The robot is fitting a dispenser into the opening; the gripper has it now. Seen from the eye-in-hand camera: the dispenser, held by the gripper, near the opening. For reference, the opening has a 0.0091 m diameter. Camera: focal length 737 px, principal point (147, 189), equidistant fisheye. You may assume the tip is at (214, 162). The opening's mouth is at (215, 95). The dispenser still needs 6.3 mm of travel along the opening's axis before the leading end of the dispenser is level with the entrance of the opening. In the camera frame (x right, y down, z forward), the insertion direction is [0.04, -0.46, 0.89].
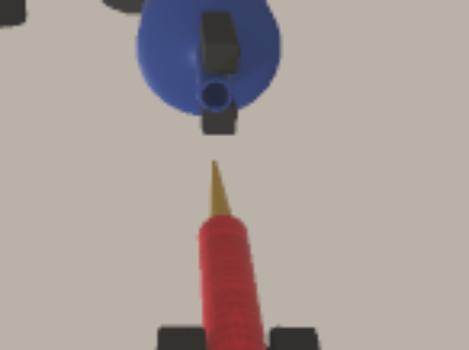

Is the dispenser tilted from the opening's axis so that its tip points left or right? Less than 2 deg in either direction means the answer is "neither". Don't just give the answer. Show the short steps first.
Tip at (214, 162)
50 mm back along its center line: (223, 240)
If it were straight, that would be at (222, 240)
The difference has a component of 1.3 px right
At about 3.66 px/mm, that's 1.3 / 3.66 = 0.4 mm
Its back end leans asin(0.4 / 50) = 0° that way
So: neither

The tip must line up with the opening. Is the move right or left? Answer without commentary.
Right

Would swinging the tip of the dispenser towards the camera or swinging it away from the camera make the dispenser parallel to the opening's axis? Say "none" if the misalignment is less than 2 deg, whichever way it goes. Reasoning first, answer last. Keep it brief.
Tip at (214, 162)
50 mm back along its center line: (223, 240)
If it were straight, that would be at (222, 240)
The difference has a component of 0.2 px away from the camera
At about 3.12 px/mm, that's 0.2 / 3.12 = 0.1 mm
Its back end leans asin(0.1 / 50) = 0° that way
So: none

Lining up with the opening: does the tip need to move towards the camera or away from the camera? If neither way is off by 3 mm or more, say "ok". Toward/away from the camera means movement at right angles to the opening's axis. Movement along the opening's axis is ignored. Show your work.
Tip at (214, 162), opening at (215, 95)
Gap along the axis ≈ 6.3 mm
Pushed straight in, it lands at (213, 154)
Its miss has a component of 58.1 px away from the camera
Scale that way ≈ 2.76 px/mm
Offset = 58.1 / 2.76 = 21.1 mm
So: Towards
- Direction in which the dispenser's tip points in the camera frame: [0.03, -0.46, 0.89]
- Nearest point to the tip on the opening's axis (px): (216, 102)
